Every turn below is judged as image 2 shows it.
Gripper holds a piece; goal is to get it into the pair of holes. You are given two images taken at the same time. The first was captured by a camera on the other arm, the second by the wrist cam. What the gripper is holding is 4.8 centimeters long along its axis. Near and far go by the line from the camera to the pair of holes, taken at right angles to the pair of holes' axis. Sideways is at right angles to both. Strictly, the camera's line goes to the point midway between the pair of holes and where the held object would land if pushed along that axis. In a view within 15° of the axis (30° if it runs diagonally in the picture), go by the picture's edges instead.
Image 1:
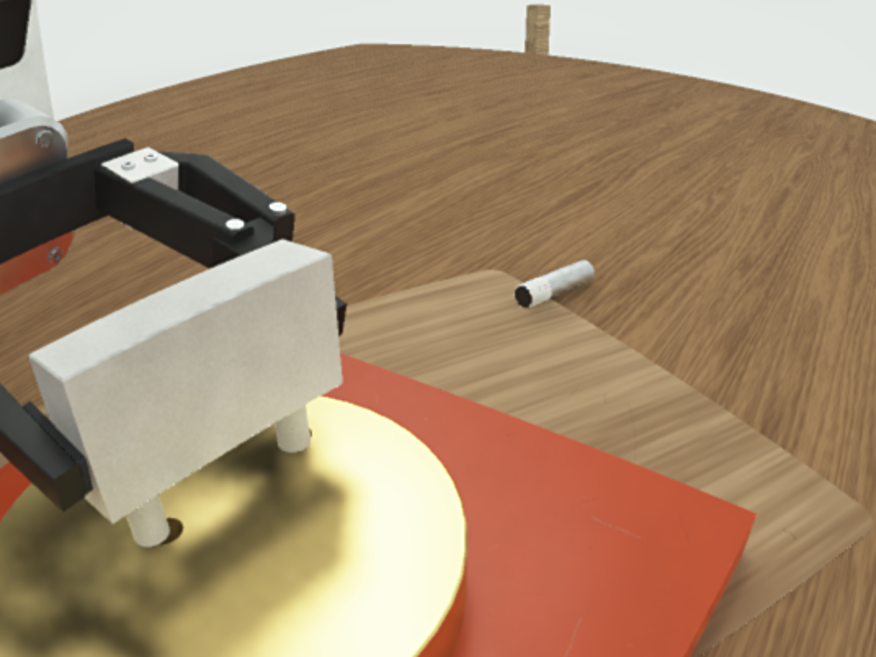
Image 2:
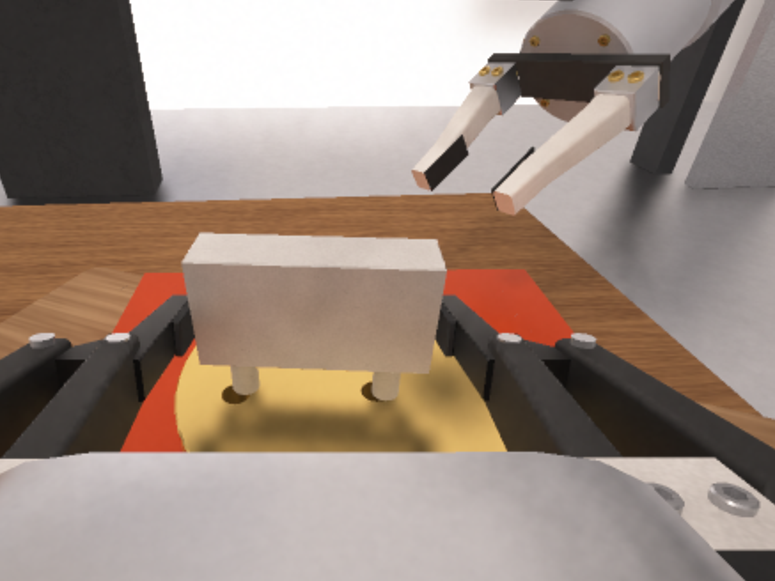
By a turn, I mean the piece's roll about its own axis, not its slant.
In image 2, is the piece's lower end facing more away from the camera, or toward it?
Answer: away
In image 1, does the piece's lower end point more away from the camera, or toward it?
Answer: away
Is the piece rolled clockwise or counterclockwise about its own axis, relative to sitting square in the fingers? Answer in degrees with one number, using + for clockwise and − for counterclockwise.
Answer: 4
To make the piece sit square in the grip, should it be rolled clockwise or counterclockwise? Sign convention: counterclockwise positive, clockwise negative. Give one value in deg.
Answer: 4
